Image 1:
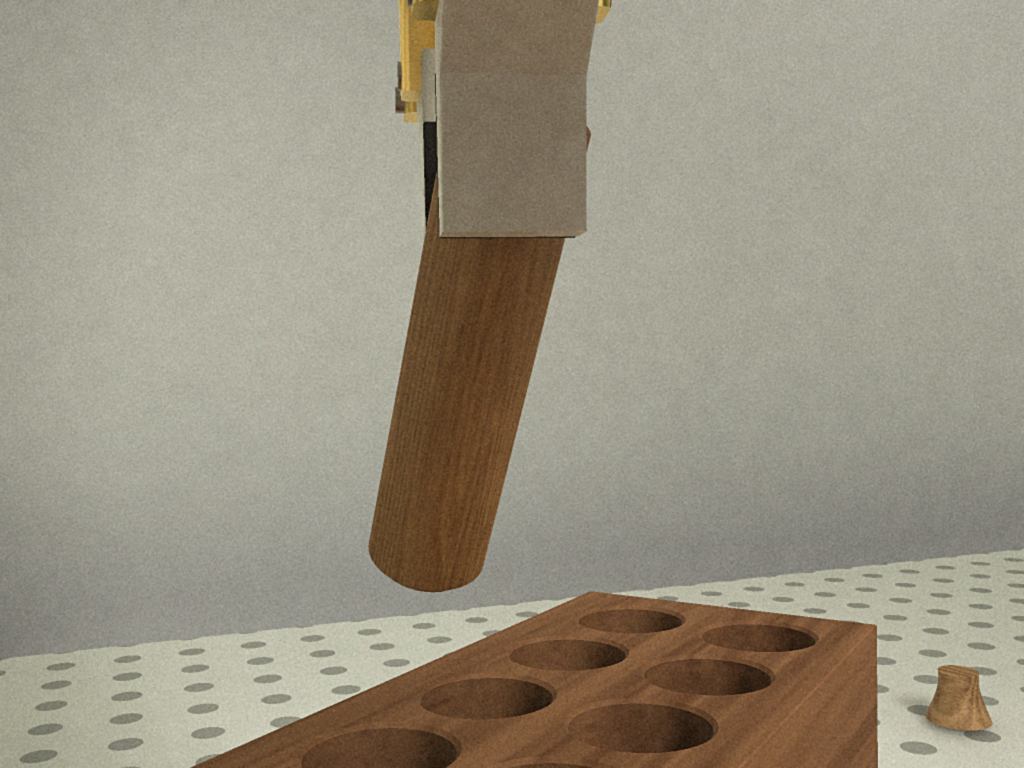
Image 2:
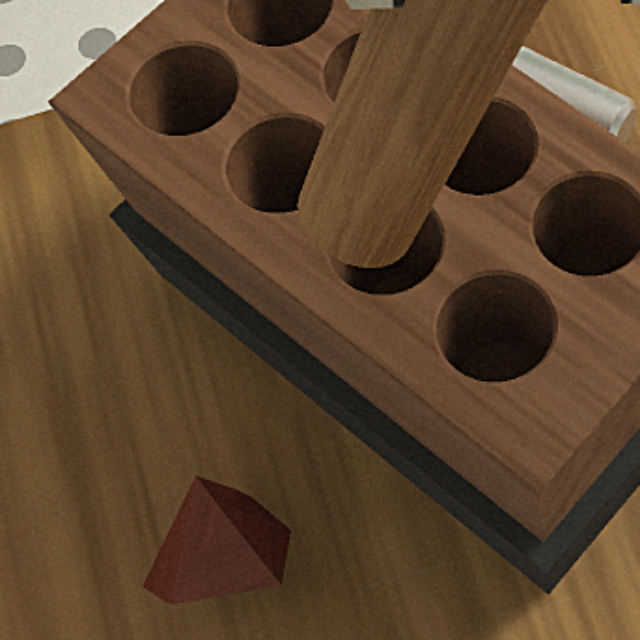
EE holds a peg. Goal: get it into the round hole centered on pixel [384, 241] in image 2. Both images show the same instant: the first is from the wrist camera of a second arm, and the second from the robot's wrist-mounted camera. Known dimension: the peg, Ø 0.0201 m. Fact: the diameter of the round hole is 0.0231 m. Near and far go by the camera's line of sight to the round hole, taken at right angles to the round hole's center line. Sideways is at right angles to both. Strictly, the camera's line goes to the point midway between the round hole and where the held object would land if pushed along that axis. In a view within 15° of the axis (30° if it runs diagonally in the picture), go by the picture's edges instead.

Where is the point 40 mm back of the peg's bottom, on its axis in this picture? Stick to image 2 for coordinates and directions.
(433, 54)
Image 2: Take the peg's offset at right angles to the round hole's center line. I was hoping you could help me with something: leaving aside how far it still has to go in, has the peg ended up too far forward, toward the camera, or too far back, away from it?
forward
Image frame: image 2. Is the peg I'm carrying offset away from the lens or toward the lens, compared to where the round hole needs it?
It's offset toward the lens.
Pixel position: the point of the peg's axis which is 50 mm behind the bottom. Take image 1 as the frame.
(481, 300)
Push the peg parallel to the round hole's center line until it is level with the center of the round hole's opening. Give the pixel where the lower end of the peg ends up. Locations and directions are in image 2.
(378, 288)
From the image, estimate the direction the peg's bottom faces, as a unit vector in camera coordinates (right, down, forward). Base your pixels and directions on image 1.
[-0.21, 0.87, 0.45]
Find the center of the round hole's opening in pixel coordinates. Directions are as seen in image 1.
(486, 694)
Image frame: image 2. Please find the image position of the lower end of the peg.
(353, 225)
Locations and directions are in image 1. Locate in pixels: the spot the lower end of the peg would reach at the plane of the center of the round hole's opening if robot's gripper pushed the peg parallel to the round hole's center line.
(427, 697)
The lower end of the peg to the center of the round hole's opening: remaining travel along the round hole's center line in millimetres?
23.7 mm
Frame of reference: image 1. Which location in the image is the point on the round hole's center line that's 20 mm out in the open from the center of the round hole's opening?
(484, 580)
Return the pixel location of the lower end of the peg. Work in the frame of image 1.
(424, 561)
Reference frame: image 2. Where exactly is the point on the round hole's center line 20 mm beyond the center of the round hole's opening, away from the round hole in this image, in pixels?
(364, 185)
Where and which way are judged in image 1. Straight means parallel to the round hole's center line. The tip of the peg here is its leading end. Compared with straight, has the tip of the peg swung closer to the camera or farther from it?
farther
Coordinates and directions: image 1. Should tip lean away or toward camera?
toward
